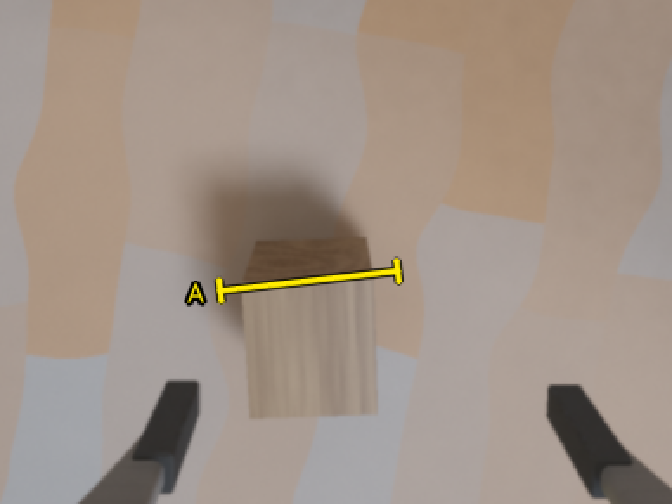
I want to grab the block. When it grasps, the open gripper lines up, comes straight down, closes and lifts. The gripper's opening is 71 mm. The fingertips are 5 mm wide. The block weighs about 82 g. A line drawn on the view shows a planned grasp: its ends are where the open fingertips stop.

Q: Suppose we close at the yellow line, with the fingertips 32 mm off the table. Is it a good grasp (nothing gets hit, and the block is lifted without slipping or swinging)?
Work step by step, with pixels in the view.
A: Open fingertips: (220, 290) and (397, 271)
Way in: clear.
The fingers overlap it by 19 mm from their tips.
Width at the pads: 48 mm
Once gripped, the pads press on it head-on.
Weight: about 82 g
Center of mass: (312, 321), 20 mm horizontally from the middle of where it's gripped
The pads can hold that.
Answer: Yes
